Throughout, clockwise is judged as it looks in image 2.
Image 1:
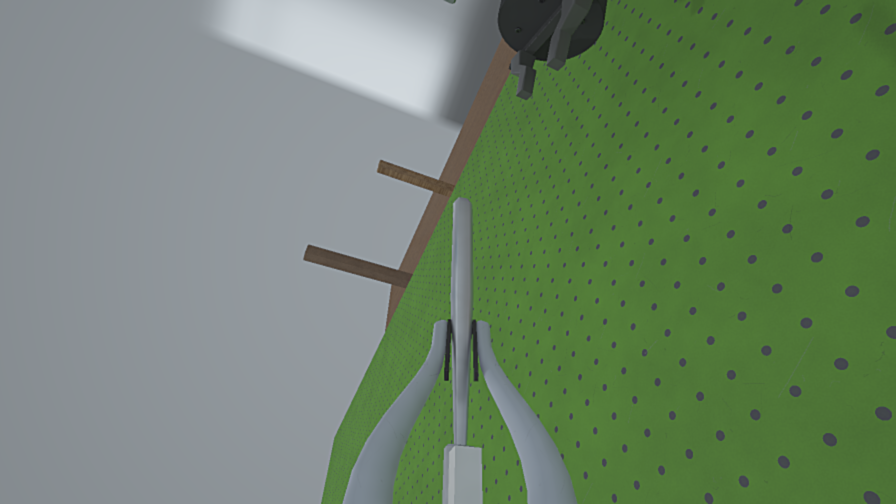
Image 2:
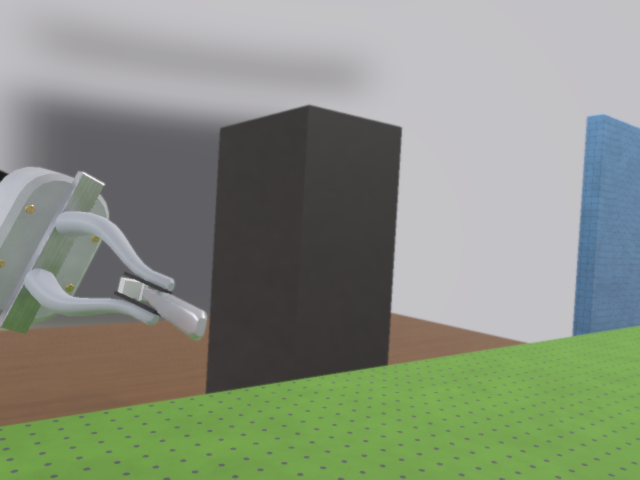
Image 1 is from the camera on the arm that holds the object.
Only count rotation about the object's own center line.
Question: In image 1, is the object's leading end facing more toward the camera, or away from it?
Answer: Away
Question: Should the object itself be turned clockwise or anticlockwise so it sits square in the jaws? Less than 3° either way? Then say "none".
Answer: Clockwise
